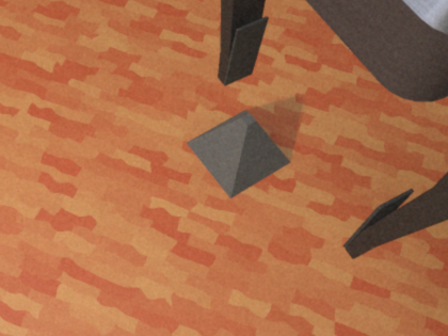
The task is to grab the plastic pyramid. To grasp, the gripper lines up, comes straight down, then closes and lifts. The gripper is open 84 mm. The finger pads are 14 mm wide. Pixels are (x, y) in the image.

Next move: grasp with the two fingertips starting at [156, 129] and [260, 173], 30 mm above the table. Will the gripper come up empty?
Yes.
